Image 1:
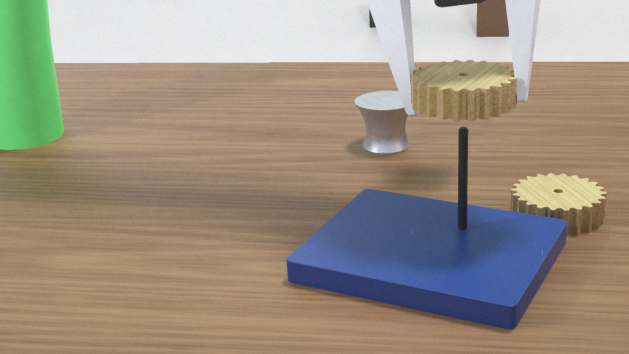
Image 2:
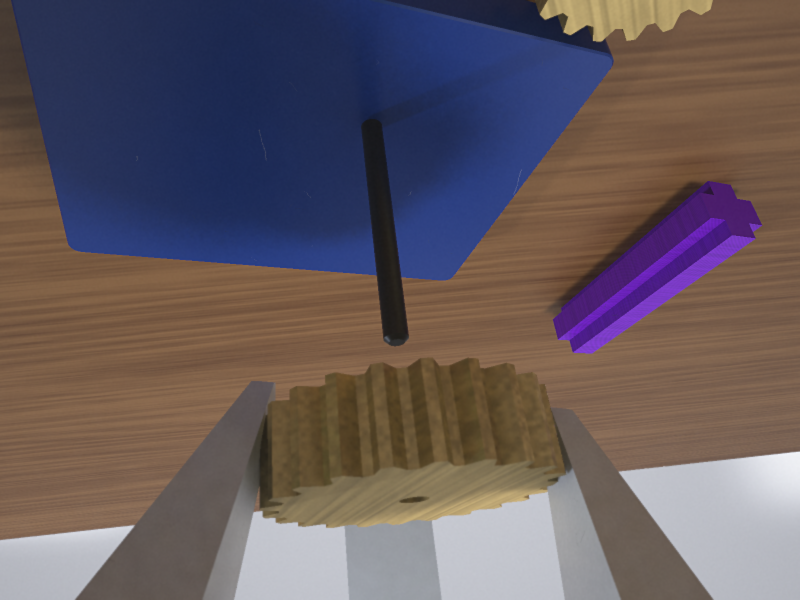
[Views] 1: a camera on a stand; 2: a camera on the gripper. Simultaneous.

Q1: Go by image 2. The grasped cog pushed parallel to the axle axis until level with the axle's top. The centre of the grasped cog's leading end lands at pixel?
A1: (396, 348)
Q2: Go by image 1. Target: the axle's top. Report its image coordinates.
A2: (463, 127)
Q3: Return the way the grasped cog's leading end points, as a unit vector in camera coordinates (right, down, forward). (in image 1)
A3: [0.05, 0.92, 0.39]
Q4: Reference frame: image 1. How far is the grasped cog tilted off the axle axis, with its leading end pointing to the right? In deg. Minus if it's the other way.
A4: 0
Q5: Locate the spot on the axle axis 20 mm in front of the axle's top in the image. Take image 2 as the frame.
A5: (408, 444)
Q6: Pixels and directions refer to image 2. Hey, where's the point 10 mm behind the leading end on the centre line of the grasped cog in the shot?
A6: (410, 468)
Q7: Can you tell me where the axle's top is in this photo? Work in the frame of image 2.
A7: (396, 342)
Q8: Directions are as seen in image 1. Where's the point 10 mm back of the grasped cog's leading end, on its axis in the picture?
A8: (463, 85)
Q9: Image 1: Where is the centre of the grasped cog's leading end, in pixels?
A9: (463, 104)
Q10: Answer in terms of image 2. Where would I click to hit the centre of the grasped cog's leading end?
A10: (404, 414)
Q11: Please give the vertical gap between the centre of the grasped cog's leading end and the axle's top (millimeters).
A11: 14
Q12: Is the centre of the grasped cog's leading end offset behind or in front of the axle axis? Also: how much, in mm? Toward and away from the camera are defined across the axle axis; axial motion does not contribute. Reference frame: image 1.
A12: 3 mm in front
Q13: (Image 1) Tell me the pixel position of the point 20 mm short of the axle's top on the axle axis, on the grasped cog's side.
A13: (463, 90)
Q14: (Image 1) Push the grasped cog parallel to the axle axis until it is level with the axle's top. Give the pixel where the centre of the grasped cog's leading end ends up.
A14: (463, 129)
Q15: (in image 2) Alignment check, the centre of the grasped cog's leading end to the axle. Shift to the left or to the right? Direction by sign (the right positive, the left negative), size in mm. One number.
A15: 0
